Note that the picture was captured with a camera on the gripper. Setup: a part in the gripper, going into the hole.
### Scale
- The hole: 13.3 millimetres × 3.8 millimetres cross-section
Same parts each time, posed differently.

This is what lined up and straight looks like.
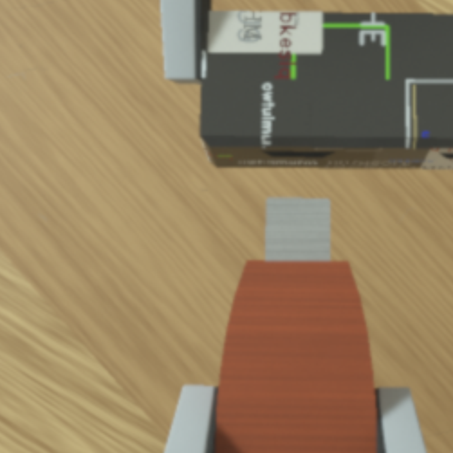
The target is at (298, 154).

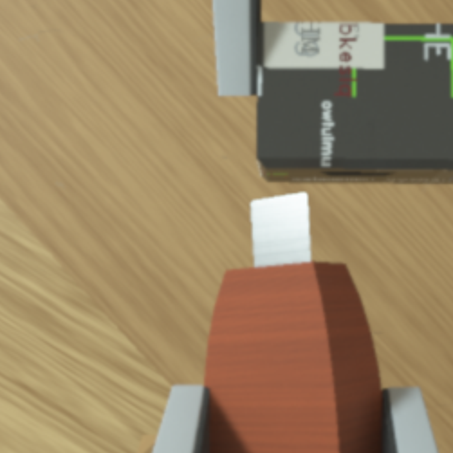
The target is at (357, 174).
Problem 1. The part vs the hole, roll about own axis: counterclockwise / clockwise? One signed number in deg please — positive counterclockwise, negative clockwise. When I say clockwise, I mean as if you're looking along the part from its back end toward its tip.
31
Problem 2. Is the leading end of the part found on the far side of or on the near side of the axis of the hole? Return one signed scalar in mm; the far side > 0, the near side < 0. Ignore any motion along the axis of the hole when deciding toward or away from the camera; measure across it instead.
2
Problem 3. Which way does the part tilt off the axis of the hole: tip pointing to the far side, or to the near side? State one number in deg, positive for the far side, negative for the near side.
0
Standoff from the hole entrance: 4 mm
